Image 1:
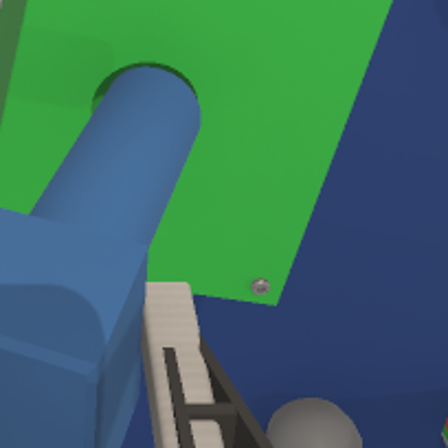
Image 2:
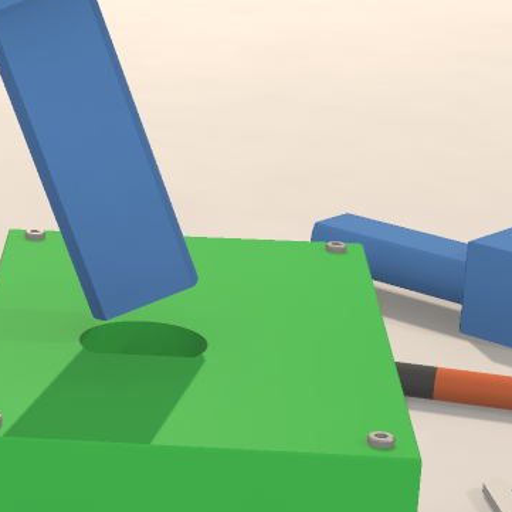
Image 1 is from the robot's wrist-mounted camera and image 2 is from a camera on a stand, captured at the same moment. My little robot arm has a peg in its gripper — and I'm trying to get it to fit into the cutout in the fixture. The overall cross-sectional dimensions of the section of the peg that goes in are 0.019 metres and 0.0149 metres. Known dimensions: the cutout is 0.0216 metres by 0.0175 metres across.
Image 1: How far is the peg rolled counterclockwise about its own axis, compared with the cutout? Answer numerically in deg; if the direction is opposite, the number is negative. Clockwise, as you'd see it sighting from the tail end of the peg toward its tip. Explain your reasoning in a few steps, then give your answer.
Across its tip, its midline runs from (106, 101) to (201, 121)
Matched to the cutout, that would run from (107, 93) to (199, 128)
So it's rolled about 11° counterclockwise
Final answer: 11
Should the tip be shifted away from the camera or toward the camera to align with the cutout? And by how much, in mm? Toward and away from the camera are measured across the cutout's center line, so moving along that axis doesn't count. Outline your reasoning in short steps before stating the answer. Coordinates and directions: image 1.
Image 1: tip at (152, 111), cutout at (144, 107)
Image 2: tip at (144, 295), cutout at (143, 341)
Let g be the gap along the axis, d the offset away from image 1's camera, and s the offset to the right in image 1
s ≈ 1.5 mm
In image 1 it looks 0.9 mm out along the axis: 0.57 g + 0.82 d - 0.01 s = 0.9
In image 2 it looks 7.8 mm out along the axis: 0.94 g - 0.3 d + 0.13 s = 7.8
Solving: g = 6.9 mm, d = -3.7 mm
Final answer: away, 3.7 mm
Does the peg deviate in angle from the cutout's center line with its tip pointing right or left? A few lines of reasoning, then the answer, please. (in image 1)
Tip at (152, 111)
50 mm back along its center line: (67, 272)
If it were straight, that would be at (194, 306)
The difference has a component of 117.4 px left
At about 6.75 px/mm, that's 117.4 / 6.75 = 17.4 mm
Its tail end leans asin(17.4 / 50) = 20° that way, so its tip points right
Final answer: right
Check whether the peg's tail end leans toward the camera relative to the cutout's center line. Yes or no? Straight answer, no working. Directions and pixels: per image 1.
yes
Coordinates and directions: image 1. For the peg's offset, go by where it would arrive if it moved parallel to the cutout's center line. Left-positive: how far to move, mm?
1.5 mm
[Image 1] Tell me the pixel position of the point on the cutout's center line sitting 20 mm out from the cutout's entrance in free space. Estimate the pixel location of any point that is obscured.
(157, 170)
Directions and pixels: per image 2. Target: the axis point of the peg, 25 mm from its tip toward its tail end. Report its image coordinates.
(94, 160)
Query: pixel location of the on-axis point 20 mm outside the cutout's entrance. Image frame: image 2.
(148, 227)
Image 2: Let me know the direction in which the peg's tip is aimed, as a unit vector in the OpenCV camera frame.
[0.36, 0.89, 0.27]
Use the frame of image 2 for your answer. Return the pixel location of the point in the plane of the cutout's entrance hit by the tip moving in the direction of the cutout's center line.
(143, 333)
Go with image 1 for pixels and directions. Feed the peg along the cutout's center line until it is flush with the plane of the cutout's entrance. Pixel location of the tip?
(148, 91)
